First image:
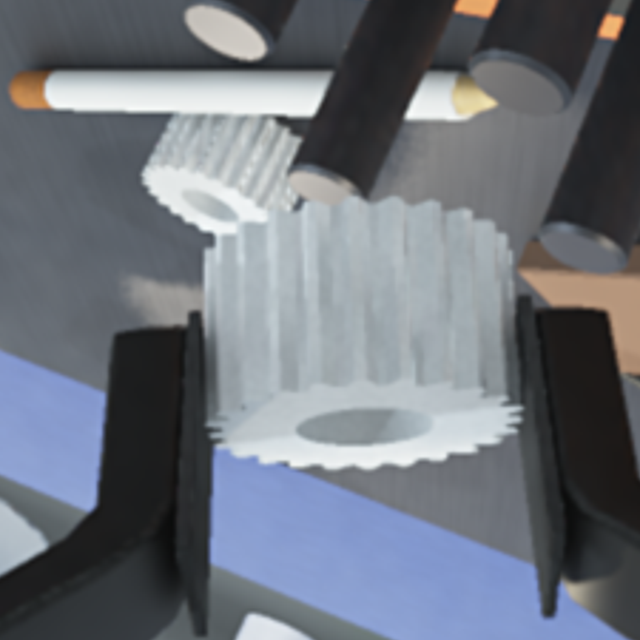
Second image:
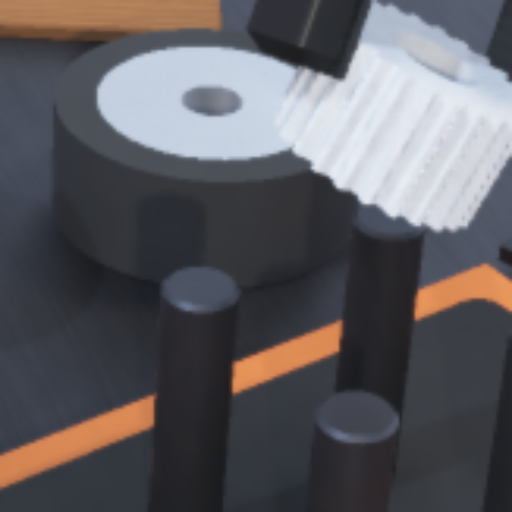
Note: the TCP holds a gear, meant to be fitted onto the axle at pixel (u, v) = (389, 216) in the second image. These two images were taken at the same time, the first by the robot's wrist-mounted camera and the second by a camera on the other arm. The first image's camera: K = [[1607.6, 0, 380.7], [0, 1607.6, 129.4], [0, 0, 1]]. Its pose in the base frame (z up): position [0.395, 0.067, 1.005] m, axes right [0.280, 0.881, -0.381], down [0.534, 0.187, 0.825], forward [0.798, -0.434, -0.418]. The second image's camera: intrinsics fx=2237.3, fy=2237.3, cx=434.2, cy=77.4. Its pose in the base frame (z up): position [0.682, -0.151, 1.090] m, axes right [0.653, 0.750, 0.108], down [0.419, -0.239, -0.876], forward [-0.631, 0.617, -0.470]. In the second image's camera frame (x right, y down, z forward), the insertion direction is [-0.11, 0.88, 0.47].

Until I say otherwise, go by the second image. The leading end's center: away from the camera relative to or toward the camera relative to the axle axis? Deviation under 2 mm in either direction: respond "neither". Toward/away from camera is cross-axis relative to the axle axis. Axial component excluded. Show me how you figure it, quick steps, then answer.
The second image: leading end at x=372, y=165, axle at x=389, y=216
The first image: leading end at x=357, y=257, axle at x=517, y=88
Let g be the gap along the axis, d the offset away from the second image's camera, and s the offset to the right in the second image
s ≈ -2.9 mm
In the second image it looks 5.9 mm out along the axis: 0.85 g + 0.53 d = 5.9
In the first image it looks 19.2 mm out along the axis: 0.88 g - 0.44 d + 0.15 s = 19.2
Solving: g = 15.5 mm, d = -13.7 mm
Answer: Toward

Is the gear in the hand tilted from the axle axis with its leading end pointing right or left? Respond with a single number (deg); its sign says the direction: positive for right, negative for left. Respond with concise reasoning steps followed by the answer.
Leading end at x=372, y=165
10 mm back along its center line: x=413, y=95
If it were straight, that would be at x=380, y=91
The difference has a component of 33.2 px right
At about 8.52 px/mm, that's 33.2 / 8.52 = 3.9 mm
Its back end leans asin(3.9 / 10) = 23° that way, so its leading end points left
Answer: -23

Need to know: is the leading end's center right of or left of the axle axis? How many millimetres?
Left, 2.9 mm

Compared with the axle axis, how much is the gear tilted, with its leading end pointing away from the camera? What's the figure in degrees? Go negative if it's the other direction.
-11
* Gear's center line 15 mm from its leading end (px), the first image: x=365, y=423
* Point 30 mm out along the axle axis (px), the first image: x=383, y=404
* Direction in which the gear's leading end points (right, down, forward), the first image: [-0.05, -0.90, 0.44]
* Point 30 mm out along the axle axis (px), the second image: x=414, y=7
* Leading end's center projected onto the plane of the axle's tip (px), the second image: x=360, y=272
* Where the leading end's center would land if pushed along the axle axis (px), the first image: x=421, y=115

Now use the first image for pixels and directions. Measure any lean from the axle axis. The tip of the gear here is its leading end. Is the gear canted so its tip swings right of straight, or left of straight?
Left

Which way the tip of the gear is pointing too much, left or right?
It points too much to the left.
